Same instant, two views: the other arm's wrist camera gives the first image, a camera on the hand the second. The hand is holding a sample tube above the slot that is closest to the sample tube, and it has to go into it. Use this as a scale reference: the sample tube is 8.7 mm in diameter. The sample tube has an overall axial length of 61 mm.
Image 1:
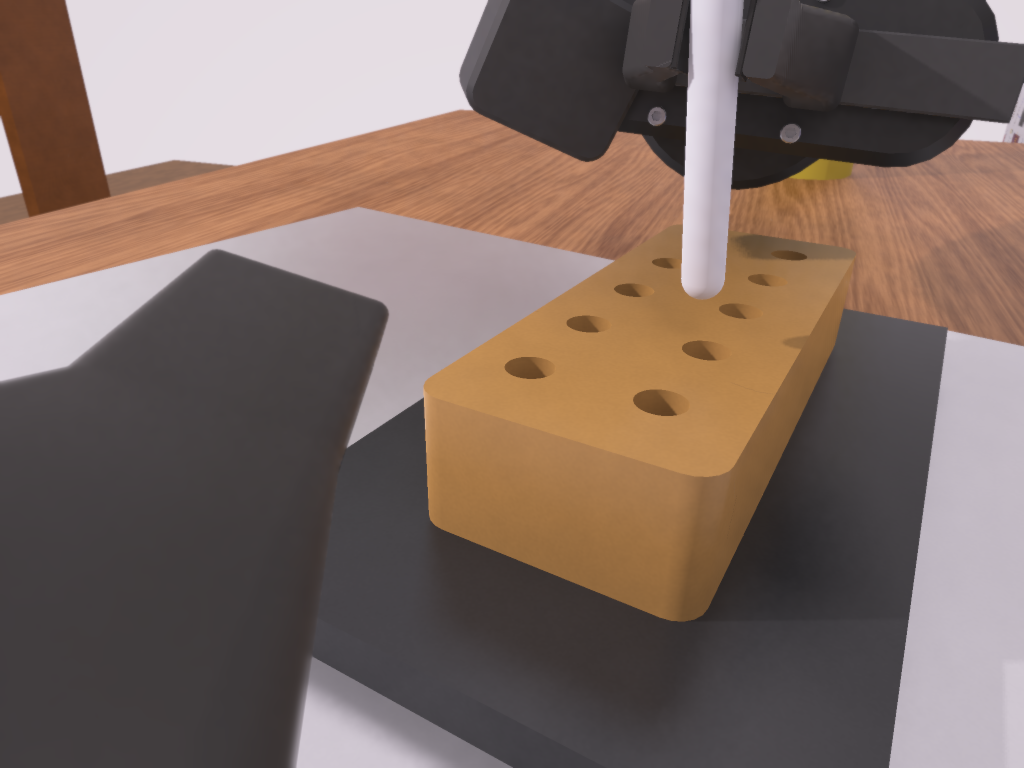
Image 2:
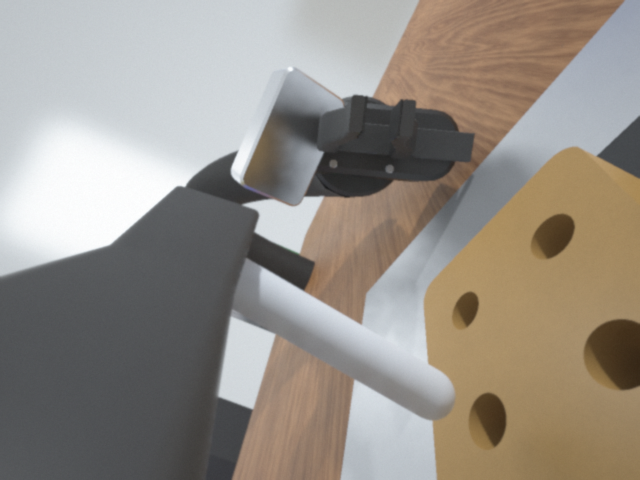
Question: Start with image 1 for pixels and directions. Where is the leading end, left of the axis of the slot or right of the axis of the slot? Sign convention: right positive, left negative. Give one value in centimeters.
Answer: -0.25

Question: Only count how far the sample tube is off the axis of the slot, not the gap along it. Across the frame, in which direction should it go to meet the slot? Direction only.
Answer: right

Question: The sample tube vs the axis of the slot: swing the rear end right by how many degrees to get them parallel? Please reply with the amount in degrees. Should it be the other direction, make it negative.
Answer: 4

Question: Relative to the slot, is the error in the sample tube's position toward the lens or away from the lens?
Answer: Away from the lens

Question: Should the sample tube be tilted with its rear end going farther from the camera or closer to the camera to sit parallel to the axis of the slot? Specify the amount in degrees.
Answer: 7° farther

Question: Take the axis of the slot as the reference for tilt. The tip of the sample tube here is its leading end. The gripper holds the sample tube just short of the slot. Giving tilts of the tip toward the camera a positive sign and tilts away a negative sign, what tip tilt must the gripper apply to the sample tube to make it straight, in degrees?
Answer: +7°
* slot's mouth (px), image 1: (706,350)
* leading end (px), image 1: (701,297)
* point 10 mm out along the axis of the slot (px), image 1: (713,305)
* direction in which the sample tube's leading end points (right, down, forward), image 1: [0.09, 0.85, 0.53]
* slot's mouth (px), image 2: (486,420)
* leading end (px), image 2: (449,404)
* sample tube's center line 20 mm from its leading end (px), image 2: (354,349)
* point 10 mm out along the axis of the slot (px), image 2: (441,402)
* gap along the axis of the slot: 1.06 cm
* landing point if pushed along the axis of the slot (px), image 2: (499,424)
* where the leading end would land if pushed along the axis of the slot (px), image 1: (695,344)
